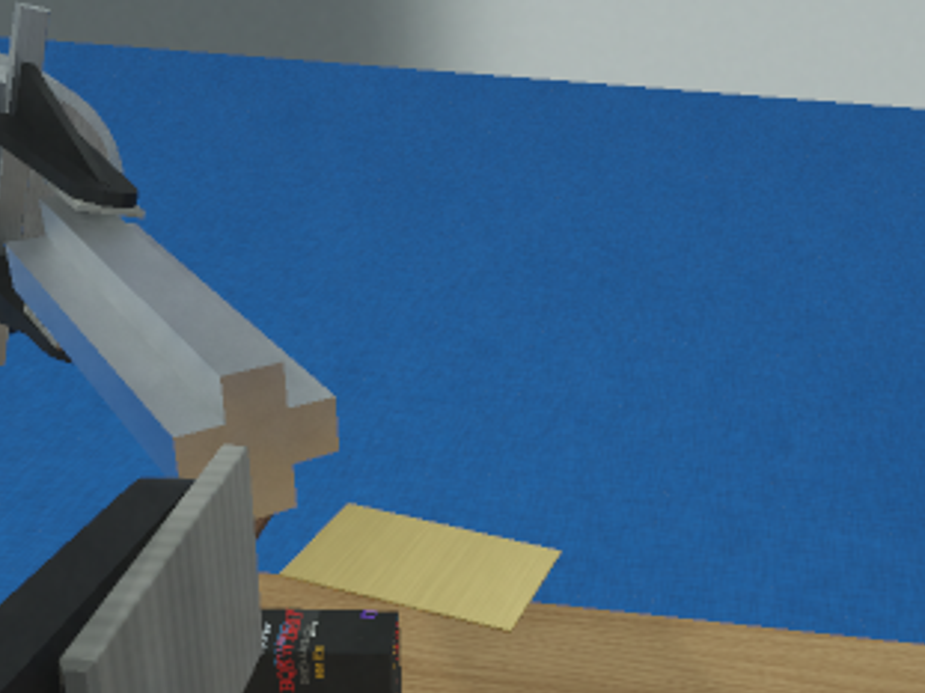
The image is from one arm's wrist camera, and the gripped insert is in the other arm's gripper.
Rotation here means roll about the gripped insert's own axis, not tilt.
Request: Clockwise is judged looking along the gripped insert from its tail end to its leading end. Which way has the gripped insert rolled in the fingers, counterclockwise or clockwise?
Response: Clockwise

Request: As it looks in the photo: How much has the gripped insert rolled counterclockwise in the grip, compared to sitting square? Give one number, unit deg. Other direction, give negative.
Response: 17
